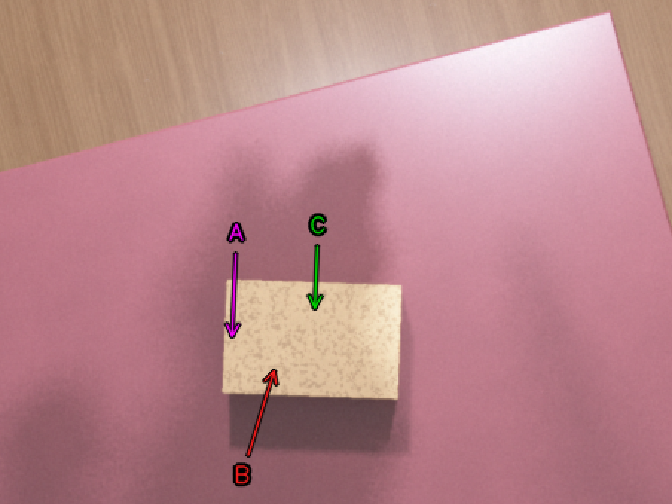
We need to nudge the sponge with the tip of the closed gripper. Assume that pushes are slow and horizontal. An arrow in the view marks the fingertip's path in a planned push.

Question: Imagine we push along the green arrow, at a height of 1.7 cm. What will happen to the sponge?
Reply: It slides along with almost no turn.
